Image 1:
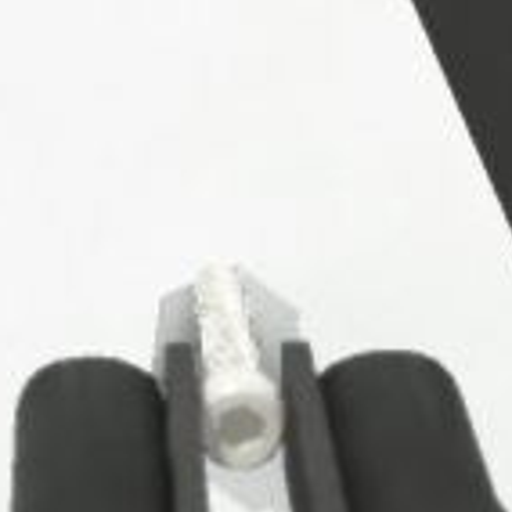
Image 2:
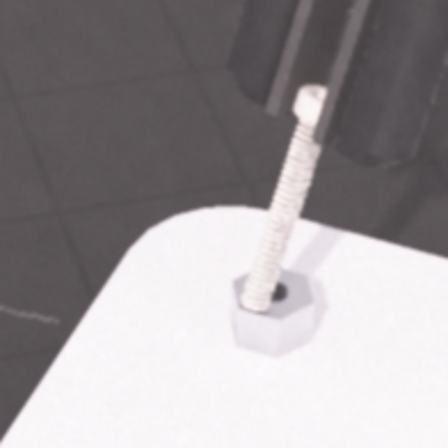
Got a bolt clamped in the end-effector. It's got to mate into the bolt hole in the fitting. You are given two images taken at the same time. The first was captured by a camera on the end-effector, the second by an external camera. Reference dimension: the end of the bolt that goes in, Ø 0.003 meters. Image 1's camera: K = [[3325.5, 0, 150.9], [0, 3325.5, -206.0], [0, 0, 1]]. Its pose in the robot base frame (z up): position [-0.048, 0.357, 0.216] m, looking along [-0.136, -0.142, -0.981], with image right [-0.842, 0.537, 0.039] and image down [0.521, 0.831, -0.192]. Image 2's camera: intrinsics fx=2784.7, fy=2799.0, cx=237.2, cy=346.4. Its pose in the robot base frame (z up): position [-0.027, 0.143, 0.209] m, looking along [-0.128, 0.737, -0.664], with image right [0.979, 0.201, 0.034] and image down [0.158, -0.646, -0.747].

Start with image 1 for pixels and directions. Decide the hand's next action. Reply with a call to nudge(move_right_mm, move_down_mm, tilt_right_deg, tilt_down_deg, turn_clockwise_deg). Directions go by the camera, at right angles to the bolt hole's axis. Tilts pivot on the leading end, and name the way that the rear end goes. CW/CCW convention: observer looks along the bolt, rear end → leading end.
nudge(0.5, 3.3, 1, -20, 0)
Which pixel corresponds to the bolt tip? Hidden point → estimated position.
[219, 284]
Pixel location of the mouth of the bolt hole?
[227, 342]
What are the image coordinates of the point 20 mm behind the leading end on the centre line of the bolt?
[236, 403]
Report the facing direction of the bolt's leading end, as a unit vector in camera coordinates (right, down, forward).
[-0.02, -0.16, 0.99]
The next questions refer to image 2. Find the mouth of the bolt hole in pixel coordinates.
[272, 291]
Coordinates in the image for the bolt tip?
[254, 303]
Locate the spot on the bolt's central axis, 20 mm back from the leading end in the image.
[311, 129]
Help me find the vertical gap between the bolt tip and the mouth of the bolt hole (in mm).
0.6 mm
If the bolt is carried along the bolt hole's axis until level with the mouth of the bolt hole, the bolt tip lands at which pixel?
[254, 308]
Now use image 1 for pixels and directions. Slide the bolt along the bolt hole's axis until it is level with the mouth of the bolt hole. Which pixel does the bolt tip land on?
[219, 284]
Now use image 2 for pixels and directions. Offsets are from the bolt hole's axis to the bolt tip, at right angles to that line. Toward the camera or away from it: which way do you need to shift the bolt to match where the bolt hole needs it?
Away
